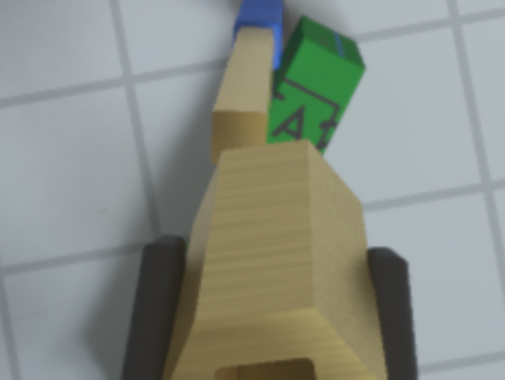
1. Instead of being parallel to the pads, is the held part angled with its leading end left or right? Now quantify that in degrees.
0°
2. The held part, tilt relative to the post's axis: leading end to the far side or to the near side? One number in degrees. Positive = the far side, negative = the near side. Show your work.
Leading end at (276, 212)
20 mm back along its center line: (273, 310)
If it were straight, that would be at (274, 283)
The difference has a component of 28.2 px to the far side
At about 8.75 px/mm, that's 28.2 / 8.75 = 3.2 mm
Its tail end leans asin(3.2 / 20) = 9° that way, so its leading end points to the near side
=> -9
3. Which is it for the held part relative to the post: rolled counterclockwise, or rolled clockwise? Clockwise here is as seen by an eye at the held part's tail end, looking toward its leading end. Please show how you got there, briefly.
Across its leading end, its midline runs from (198, 222) to (356, 201)
Matched to the post, that would run from (197, 207) to (356, 216)
So it's rolled about 11° counterclockwise
=> counterclockwise
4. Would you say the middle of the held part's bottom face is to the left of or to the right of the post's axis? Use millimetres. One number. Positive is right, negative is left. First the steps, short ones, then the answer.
Leading end at (276, 212), post at (238, 138)
Gap along the axis ≈ 31.2 mm
Pushed straight on, it lands at (279, 139)
Its miss has a component of 41.2 px right
Scale that way ≈ 5.71 px/mm
Offset = 41.2 / 5.71 = 7.2 mm
=> 7.2
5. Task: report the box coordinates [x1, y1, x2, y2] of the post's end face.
[210, 109, 266, 166]
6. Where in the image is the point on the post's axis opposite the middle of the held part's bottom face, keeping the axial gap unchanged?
(224, 210)
